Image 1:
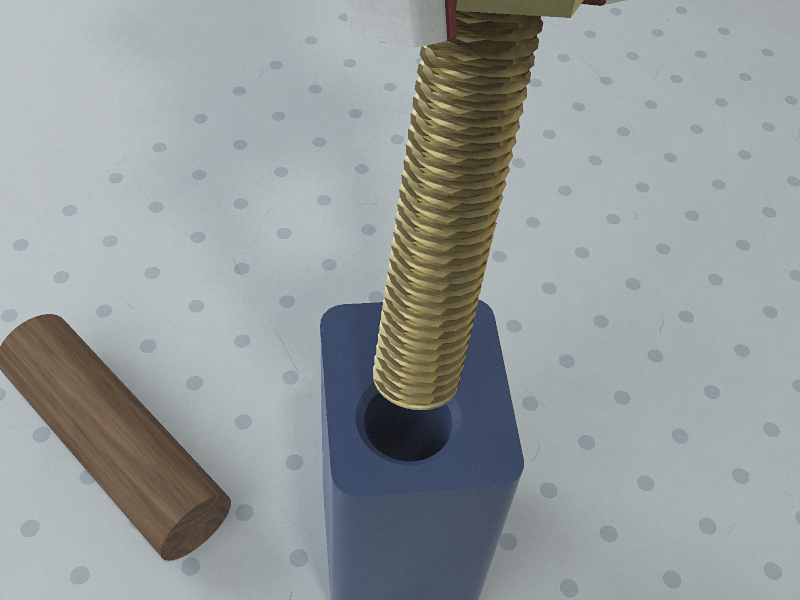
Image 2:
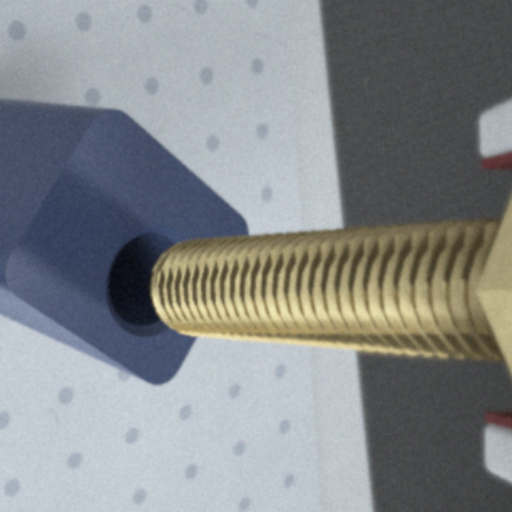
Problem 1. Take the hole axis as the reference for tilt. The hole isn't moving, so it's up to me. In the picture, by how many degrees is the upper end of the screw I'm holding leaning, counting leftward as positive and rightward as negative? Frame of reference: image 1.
-3°
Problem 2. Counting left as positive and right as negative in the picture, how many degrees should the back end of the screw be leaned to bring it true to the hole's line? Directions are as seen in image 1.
3°
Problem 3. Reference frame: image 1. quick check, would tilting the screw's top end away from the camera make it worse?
yes
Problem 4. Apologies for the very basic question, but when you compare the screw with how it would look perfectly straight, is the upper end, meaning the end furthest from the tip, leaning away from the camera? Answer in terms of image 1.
Yes
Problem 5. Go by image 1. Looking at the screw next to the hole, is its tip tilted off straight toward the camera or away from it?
Its tip is tilted off toward the camera.
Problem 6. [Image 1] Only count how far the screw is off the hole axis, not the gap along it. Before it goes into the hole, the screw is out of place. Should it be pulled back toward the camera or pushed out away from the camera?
Pulled back
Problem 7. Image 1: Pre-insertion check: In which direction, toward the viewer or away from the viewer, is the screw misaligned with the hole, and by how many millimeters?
Away from the viewer, 1.6 mm
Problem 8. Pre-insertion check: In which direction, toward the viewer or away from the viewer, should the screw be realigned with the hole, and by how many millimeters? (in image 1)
Toward the viewer, 1.6 mm
